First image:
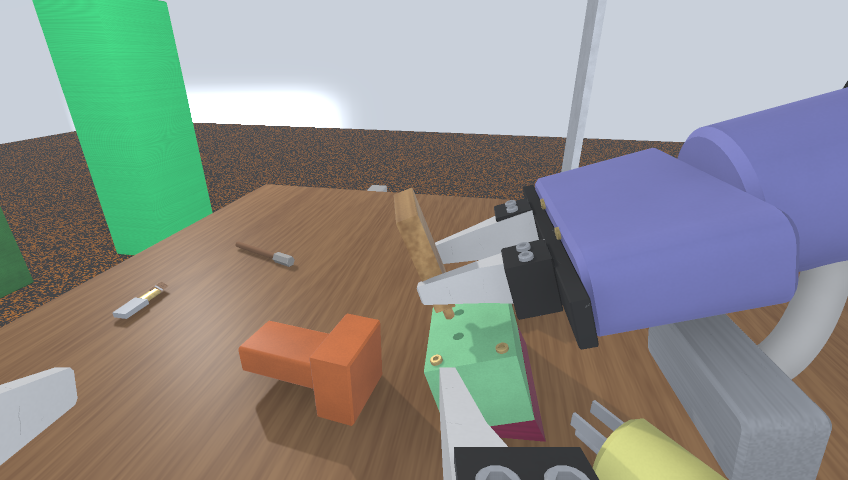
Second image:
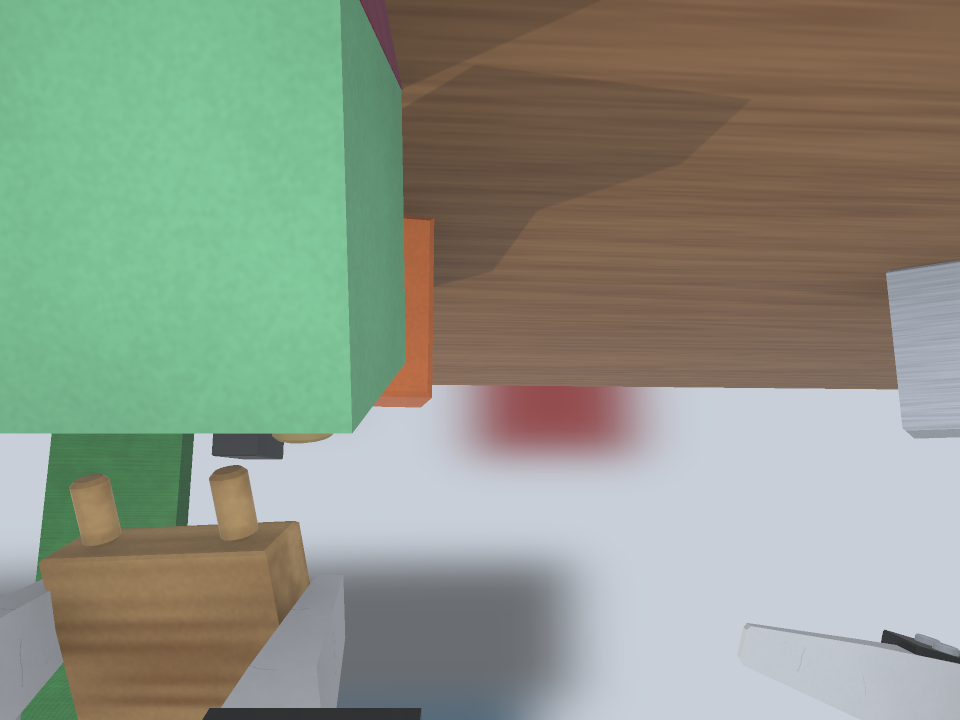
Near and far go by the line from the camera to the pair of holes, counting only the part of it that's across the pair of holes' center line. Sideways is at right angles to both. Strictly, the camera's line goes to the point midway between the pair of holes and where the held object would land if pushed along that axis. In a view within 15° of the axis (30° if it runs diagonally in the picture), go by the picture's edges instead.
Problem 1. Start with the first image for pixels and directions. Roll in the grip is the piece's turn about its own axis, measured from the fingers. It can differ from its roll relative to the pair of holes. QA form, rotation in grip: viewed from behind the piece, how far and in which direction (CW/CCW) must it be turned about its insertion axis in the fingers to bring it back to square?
10° CW
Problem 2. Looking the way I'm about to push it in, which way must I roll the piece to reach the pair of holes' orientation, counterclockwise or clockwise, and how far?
Clockwise, 10°.
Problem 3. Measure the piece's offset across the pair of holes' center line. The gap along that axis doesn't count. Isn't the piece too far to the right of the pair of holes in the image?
No
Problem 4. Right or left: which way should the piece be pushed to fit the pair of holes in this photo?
It should be pushed to the right.
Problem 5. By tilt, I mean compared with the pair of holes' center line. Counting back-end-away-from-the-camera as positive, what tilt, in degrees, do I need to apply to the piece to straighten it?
6 degrees
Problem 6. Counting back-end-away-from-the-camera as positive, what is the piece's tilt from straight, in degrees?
-6 degrees
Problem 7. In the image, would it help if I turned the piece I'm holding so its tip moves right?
No
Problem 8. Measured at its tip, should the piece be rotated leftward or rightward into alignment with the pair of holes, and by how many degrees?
Leftward, 3°
